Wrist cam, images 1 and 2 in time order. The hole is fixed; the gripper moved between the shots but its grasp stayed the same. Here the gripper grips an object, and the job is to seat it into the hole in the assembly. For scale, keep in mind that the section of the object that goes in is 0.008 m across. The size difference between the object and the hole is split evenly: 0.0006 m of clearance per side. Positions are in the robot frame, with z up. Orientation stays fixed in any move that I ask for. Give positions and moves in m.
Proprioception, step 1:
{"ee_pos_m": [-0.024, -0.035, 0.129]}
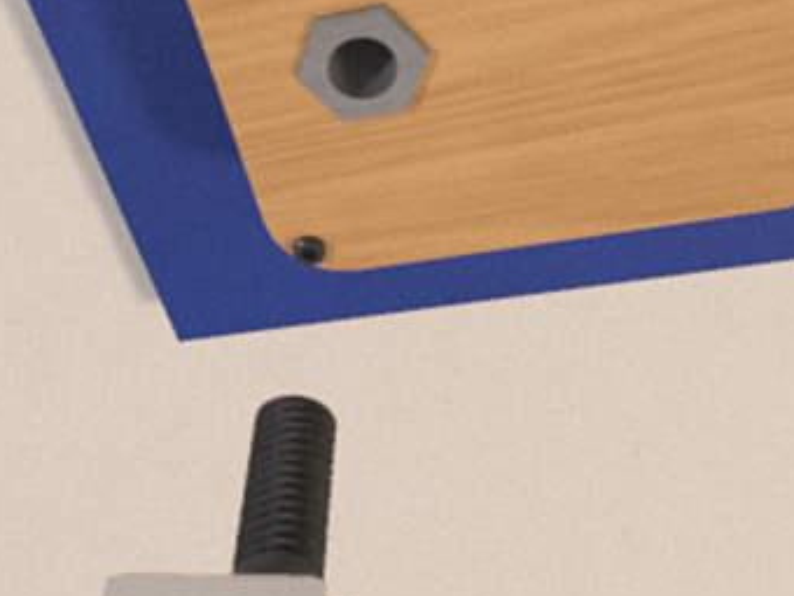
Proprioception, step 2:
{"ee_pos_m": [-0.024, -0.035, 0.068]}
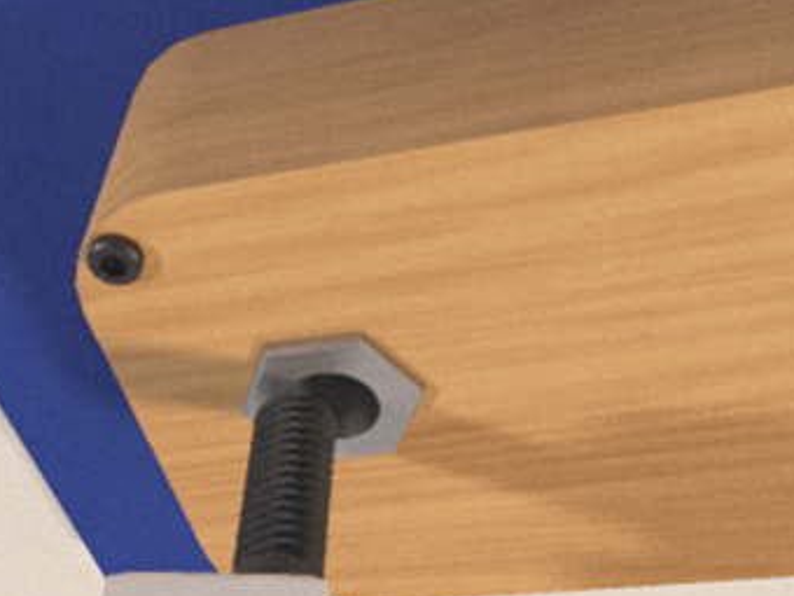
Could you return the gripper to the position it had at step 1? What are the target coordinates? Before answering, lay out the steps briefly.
Now at [-0.024, -0.035, 0.068]
Move by [0.000, 0.000, 0.061]
x: -0.024 + 0.000 = -0.024
y: -0.035 + 0.000 = -0.035
z: 0.068 + 0.061 = 0.129
Final answer: [-0.024, -0.035, 0.129]
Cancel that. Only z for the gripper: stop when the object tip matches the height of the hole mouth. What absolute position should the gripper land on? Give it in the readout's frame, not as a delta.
[-0.024, -0.035, 0.066]
